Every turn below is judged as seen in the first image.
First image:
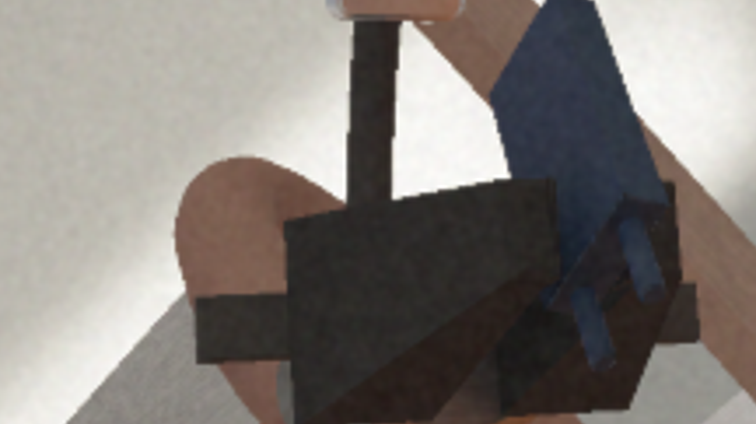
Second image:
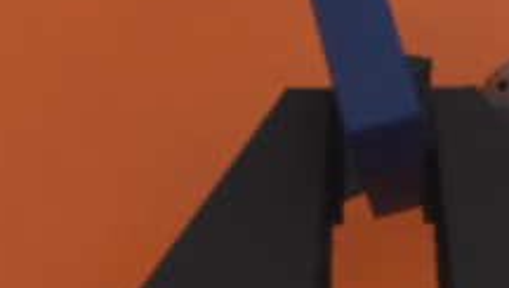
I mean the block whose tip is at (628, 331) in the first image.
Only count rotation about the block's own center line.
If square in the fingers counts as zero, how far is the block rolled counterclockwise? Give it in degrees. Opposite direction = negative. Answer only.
-15
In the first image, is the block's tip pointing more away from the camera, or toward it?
Toward
